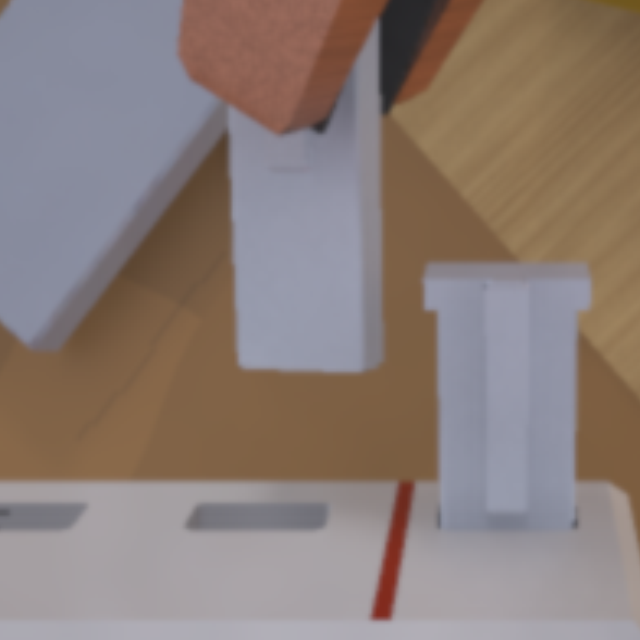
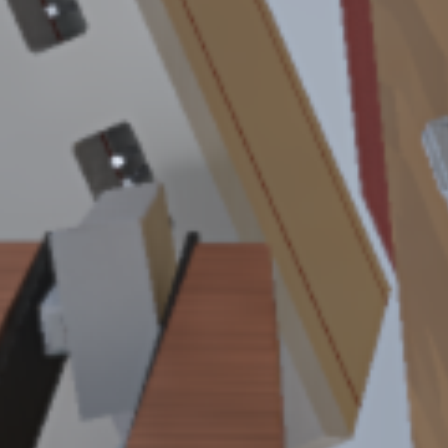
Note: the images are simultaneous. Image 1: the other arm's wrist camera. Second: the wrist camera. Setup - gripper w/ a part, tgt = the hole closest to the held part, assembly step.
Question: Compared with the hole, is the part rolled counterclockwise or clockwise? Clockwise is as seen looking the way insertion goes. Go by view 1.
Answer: clockwise
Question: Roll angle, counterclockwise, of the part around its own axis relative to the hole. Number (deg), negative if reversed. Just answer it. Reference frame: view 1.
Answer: -14
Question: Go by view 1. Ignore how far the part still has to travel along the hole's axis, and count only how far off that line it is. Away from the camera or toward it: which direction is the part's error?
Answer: Away from the camera.
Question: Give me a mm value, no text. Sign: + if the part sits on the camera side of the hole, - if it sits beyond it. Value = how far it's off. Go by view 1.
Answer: -1.6
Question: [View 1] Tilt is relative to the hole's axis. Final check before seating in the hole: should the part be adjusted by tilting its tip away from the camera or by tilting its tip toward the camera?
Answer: It should be adjusted by tilting its tip 9° away from the camera.
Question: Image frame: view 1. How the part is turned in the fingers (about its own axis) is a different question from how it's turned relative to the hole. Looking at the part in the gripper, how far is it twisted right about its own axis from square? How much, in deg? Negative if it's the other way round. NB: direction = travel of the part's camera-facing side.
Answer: 10
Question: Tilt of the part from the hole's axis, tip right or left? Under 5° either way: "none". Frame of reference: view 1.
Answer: none
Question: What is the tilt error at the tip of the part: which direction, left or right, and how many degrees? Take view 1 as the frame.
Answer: Left, 2°
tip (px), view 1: (311, 367)
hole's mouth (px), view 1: (259, 516)
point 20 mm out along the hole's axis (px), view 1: (238, 224)
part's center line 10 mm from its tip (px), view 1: (307, 216)
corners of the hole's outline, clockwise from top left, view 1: (197, 502), (332, 502), (324, 529), (181, 529)
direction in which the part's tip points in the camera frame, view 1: [-0.01, 0.97, 0.23]
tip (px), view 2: (142, 246)
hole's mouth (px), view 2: (123, 187)
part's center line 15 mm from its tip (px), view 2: (127, 280)
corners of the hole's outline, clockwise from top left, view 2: (69, 144), (128, 119), (177, 230), (118, 255)
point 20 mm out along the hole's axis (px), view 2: (56, 237)
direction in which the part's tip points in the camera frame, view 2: [-0.16, 0.02, 0.99]
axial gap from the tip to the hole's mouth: 10.0 mm
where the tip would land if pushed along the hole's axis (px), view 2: (168, 220)
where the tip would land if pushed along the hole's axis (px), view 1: (318, 504)
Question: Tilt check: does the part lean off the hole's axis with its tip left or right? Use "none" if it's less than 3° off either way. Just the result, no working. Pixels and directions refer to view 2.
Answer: left
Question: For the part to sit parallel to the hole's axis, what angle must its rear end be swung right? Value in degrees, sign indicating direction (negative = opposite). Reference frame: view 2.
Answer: -8
